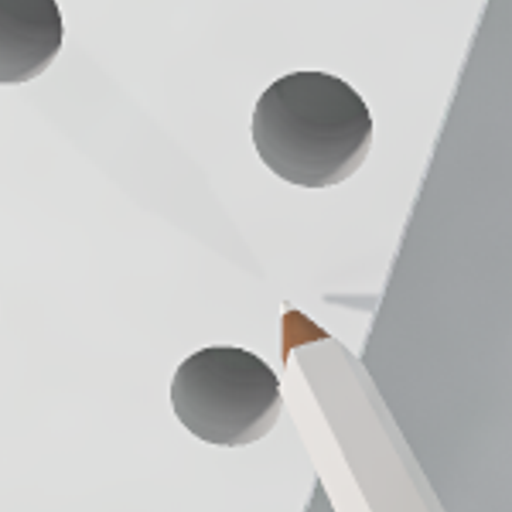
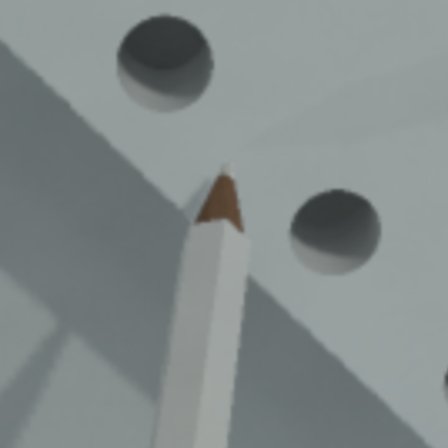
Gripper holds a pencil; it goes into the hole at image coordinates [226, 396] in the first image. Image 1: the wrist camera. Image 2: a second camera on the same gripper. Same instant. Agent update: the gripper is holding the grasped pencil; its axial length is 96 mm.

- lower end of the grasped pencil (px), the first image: [284, 304]
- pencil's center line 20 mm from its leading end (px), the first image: [323, 380]
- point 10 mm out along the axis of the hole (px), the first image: [216, 437]
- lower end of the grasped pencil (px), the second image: [227, 163]
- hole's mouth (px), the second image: [164, 64]
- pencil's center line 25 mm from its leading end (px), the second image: [211, 277]
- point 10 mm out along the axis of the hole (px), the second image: [165, 86]
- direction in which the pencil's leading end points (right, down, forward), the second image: [0.11, -0.74, 0.66]
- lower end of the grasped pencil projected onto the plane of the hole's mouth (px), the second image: [226, 155]
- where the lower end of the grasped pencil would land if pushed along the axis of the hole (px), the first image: [287, 292]
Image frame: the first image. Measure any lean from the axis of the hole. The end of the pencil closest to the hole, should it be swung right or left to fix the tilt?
It should be swung right.
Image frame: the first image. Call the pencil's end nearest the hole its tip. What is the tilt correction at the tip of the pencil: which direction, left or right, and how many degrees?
Right, 16°
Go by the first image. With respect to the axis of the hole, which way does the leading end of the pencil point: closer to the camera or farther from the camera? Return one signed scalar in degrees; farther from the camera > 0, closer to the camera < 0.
+5
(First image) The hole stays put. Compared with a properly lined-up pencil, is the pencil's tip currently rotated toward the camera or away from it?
The tip is rotated 5° away from the camera.
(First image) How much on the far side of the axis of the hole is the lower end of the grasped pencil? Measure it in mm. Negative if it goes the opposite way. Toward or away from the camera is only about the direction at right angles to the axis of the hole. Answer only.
-14.6
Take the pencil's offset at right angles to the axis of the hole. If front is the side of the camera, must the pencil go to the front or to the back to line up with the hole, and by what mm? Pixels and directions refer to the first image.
To the back, 14.6 mm.
